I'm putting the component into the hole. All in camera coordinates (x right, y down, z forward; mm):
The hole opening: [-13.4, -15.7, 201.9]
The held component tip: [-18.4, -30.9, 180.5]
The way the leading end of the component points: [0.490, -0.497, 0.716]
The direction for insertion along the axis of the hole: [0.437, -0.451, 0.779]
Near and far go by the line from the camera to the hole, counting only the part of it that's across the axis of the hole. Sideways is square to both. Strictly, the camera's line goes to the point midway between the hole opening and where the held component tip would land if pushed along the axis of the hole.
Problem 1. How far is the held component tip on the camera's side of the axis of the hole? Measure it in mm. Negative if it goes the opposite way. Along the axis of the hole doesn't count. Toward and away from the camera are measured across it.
15.4
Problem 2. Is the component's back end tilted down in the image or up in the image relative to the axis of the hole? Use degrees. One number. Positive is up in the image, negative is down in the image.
-1
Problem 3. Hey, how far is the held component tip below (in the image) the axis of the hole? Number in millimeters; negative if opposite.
-18.3
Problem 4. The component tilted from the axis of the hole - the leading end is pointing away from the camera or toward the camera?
Toward
